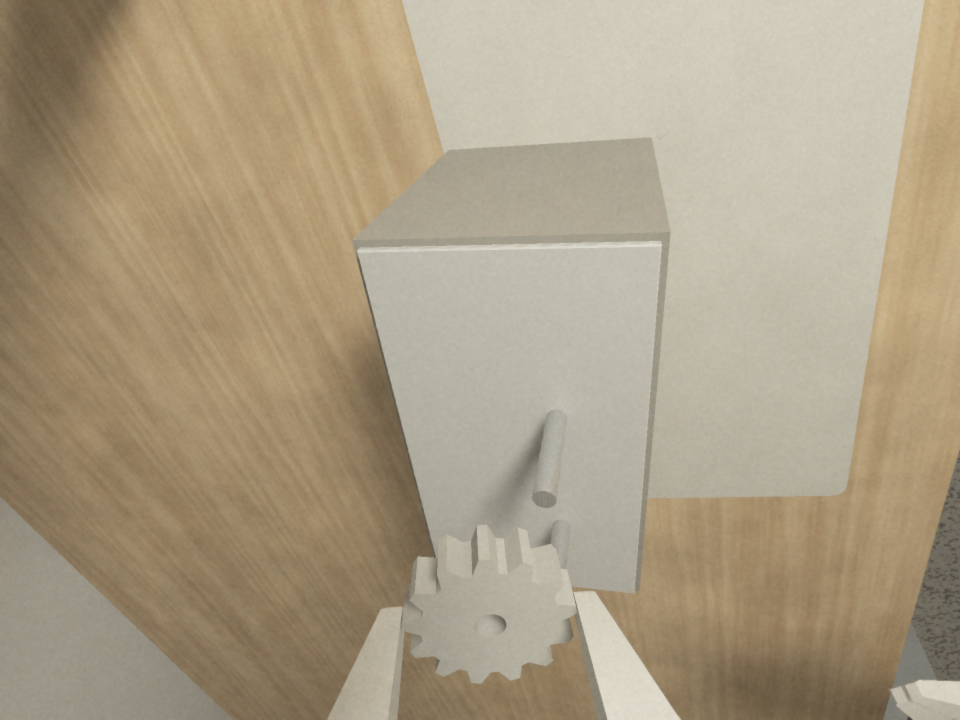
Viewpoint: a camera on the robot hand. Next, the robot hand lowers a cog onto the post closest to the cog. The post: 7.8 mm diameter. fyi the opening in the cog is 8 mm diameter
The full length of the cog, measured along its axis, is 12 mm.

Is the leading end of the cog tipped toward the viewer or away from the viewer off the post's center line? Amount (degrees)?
12° away

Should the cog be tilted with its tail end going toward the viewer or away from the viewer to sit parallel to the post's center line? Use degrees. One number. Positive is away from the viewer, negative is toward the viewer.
+12

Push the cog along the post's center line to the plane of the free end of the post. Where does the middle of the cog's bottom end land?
(508, 495)

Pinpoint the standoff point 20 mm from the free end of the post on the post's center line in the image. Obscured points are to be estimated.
(536, 553)

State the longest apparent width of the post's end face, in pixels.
25

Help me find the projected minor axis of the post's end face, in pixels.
17

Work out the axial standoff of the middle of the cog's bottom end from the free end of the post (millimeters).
32.5

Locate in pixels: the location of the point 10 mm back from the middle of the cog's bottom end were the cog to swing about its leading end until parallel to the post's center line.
(480, 623)

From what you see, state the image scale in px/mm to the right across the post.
3.2

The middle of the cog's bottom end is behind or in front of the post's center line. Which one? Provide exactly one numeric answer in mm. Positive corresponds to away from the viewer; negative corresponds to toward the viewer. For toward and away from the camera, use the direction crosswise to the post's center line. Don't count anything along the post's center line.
+1.6

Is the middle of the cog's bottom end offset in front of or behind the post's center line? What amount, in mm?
1.6 mm behind

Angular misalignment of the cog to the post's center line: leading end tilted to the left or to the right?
left

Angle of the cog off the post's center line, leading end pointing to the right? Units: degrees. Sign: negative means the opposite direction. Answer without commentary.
-14

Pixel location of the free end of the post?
(544, 499)

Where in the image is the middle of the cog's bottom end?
(487, 588)

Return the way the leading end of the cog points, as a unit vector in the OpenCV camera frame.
[-0.06, -0.42, 0.91]
